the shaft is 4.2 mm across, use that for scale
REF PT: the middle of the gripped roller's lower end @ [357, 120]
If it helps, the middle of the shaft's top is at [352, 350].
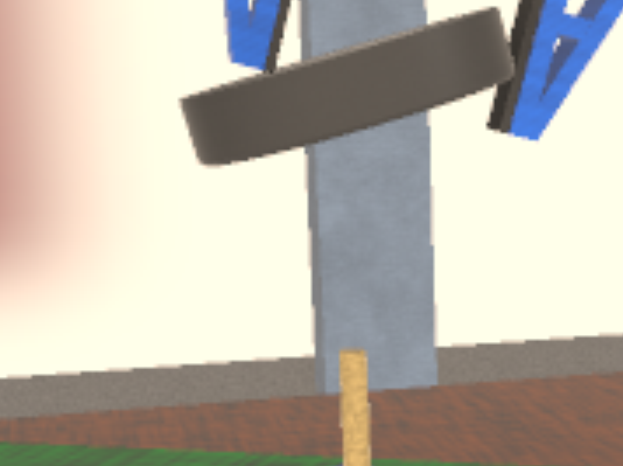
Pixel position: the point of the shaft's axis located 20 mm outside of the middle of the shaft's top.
[347, 219]
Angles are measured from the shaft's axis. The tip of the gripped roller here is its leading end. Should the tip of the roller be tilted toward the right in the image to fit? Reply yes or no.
no
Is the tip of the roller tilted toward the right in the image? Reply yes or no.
yes
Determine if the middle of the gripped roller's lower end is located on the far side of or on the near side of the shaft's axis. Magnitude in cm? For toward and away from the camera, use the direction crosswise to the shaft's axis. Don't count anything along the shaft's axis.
Hard to tell from this view: somewhere between 0.30 cm to the near side and 1.00 cm to the far side. A closer look or another angle would help.
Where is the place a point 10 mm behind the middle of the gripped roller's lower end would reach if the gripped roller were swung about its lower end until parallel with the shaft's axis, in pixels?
[355, 52]
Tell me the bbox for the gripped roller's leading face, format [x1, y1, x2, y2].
[200, 74, 516, 168]
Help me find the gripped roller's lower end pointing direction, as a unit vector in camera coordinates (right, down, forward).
[0.27, 0.93, 0.23]
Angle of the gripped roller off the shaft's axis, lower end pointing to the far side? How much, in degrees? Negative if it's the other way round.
1
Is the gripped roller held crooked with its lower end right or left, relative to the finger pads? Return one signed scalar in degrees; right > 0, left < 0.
30
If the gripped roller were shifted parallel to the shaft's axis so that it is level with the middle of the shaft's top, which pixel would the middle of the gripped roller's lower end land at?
[366, 347]
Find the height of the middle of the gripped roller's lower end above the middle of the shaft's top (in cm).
3.46
